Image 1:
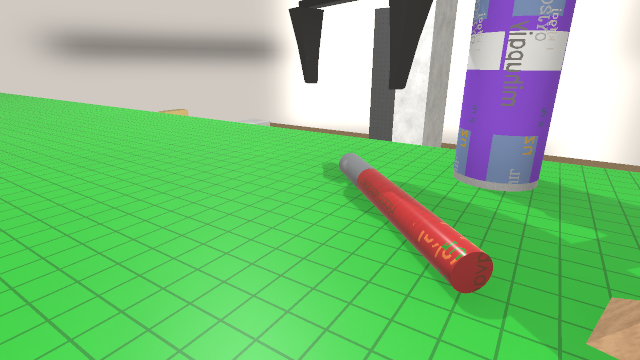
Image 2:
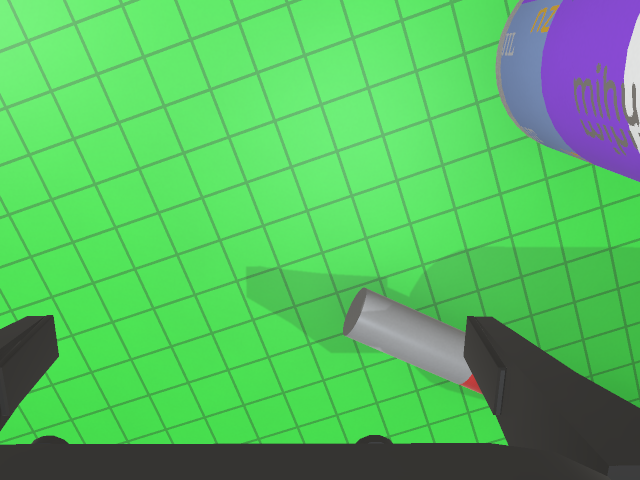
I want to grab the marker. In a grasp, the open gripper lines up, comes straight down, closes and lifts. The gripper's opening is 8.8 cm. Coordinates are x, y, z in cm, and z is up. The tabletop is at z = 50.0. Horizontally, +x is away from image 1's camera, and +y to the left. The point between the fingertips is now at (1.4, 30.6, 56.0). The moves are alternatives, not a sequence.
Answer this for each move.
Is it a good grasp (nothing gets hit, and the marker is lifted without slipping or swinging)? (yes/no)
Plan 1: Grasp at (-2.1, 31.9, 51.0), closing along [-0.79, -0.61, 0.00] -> no
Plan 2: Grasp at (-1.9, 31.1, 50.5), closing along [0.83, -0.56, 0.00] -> no
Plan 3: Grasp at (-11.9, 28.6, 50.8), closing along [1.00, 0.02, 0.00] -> no
